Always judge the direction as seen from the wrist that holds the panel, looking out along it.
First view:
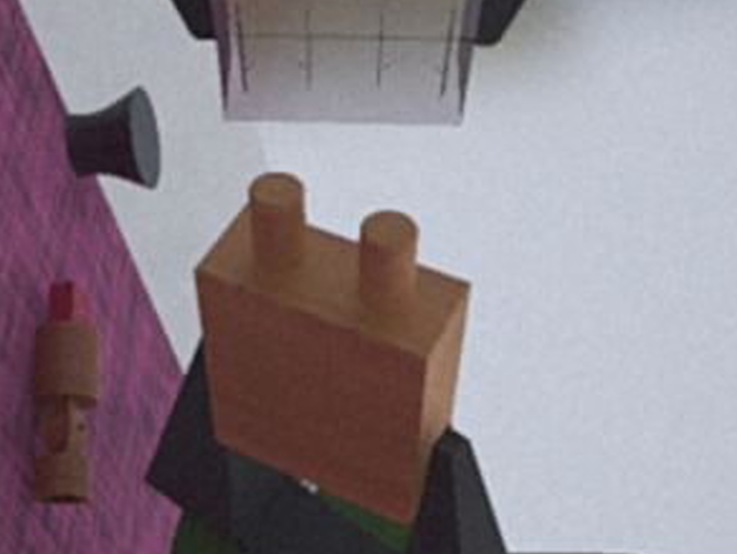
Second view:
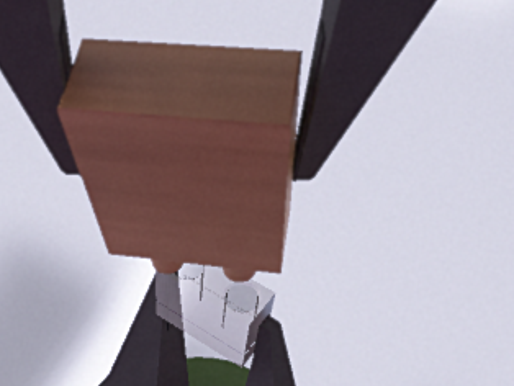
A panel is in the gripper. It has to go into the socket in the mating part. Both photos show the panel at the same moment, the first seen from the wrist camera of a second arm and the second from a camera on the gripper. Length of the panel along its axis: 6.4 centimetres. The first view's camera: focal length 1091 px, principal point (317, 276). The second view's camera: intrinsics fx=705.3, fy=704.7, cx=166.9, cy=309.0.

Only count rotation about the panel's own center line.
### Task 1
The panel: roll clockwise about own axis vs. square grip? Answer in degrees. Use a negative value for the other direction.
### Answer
+9.1
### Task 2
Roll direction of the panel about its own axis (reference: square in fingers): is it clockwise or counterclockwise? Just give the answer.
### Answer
Clockwise
